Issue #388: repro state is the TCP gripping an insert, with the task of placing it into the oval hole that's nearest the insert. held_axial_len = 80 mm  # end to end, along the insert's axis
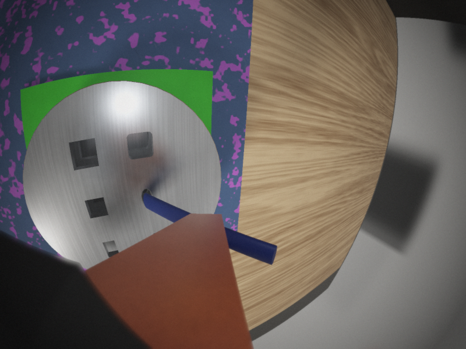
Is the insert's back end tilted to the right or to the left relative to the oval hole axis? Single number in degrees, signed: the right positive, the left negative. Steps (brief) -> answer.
Leading end at [146, 200]
50 mm back along its center line: [213, 232]
If it were straight, that would be at [167, 257]
The difference has a component of 54.6 px to the right
At about 2.28 px/mm, that's 54.6 / 2.28 = 23.9 mm
Its back end leans asin(23.9 / 50) = 29° that way, so its leading end points to the left
Answer: +29
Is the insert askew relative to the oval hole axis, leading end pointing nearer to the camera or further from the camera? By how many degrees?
nearer, 3 deg
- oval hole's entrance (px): [147, 198]
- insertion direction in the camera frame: [-0.52, -0.34, 0.78]
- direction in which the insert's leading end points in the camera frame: [-0.86, -0.21, 0.46]
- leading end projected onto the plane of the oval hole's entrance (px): [146, 199]
